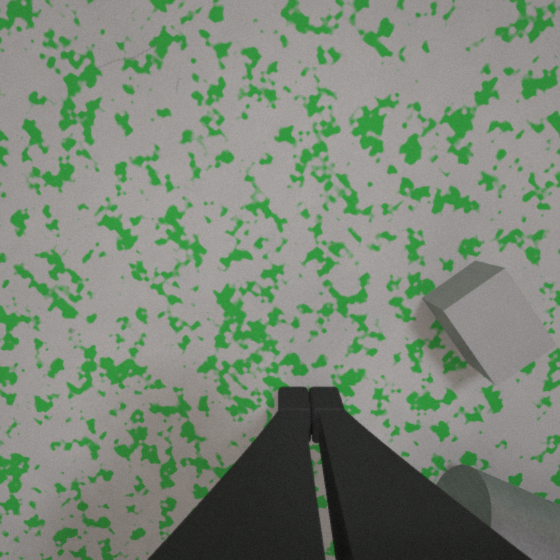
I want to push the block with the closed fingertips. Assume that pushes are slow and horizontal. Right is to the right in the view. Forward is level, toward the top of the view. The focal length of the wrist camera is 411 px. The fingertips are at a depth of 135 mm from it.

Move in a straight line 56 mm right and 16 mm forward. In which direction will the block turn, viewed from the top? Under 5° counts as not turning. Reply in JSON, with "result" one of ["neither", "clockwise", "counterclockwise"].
{"result": "counterclockwise"}

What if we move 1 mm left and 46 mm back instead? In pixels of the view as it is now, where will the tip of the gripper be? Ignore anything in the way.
(303, 526)
